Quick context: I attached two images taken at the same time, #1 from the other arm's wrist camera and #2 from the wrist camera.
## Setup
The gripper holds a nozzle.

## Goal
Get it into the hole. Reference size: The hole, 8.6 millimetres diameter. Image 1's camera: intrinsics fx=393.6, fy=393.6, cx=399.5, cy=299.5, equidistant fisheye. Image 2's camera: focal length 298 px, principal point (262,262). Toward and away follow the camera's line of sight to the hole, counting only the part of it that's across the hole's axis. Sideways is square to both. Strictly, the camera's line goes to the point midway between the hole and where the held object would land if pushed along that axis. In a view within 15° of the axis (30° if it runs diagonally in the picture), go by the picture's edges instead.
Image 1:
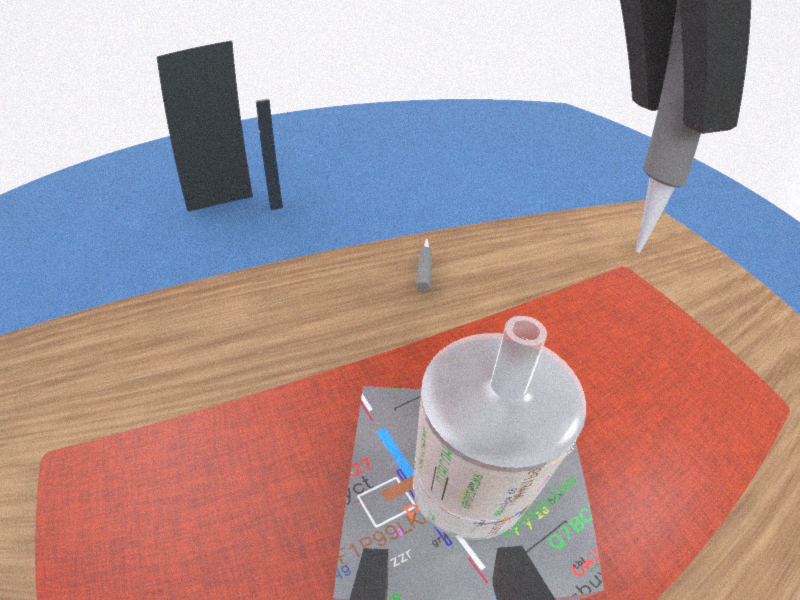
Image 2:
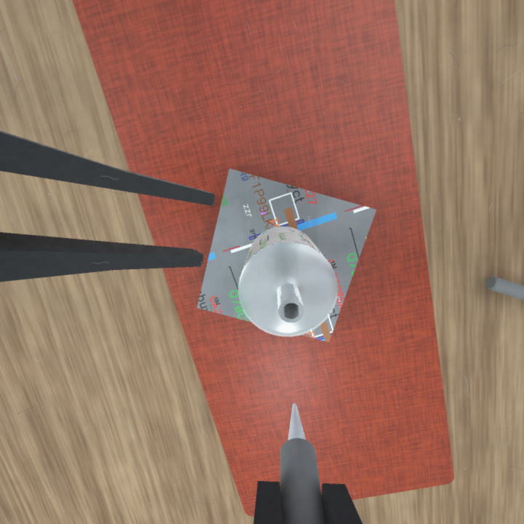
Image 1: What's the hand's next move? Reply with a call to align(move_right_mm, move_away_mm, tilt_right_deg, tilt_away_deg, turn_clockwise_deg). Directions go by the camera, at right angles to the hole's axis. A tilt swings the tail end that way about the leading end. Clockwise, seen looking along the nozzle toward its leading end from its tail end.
align(-24.2, -24.7, -1, 2, 0)
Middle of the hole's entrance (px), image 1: (526,330)
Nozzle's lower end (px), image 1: (637,251)
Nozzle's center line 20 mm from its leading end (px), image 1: (658,192)
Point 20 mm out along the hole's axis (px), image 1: (541,274)
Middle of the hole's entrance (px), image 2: (291,311)
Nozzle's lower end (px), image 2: (294,405)
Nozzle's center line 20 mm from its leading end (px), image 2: (296,441)
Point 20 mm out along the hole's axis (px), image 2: (294,329)
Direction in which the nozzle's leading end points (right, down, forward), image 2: [0.06, -0.22, 0.97]
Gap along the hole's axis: 24 mm
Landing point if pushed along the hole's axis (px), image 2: (290,372)
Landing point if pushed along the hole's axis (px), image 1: (613,313)
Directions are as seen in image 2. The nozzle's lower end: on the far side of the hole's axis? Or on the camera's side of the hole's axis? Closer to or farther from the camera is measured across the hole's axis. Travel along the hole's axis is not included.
Far side
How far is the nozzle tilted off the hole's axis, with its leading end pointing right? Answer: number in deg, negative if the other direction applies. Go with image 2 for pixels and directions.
2
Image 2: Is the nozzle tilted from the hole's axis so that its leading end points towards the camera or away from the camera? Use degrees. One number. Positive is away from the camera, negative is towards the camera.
1
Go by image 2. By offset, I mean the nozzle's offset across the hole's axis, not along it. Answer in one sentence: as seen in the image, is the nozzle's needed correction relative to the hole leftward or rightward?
Its needed correction is rightward.
